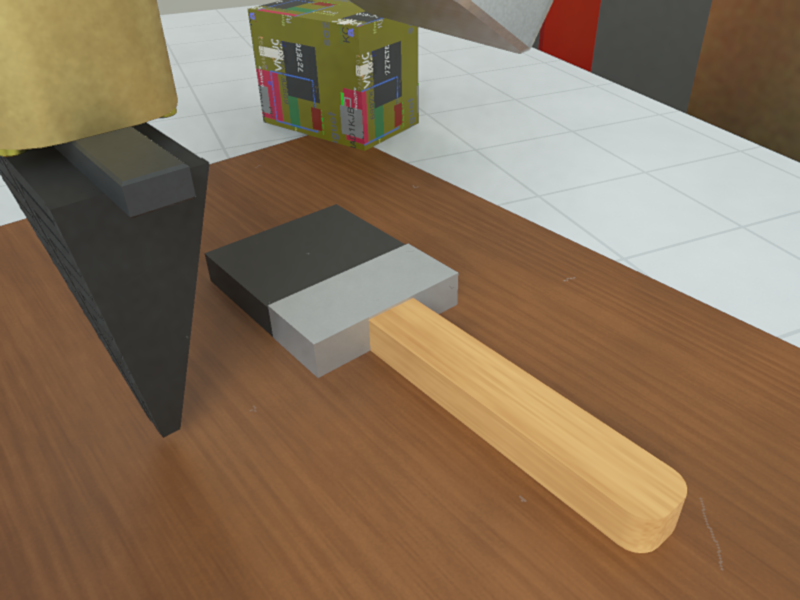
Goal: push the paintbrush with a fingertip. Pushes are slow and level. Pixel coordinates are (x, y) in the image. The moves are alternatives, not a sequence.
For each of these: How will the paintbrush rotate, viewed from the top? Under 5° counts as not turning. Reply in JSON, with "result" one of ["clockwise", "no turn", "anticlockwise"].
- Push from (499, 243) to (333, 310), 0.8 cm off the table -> {"result": "anticlockwise"}
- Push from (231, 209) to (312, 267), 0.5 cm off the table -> {"result": "no turn"}
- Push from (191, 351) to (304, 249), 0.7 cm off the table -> {"result": "clockwise"}
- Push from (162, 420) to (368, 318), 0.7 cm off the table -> {"result": "no turn"}
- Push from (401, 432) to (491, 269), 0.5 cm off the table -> {"result": "anticlockwise"}
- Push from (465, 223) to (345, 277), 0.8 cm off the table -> {"result": "anticlockwise"}
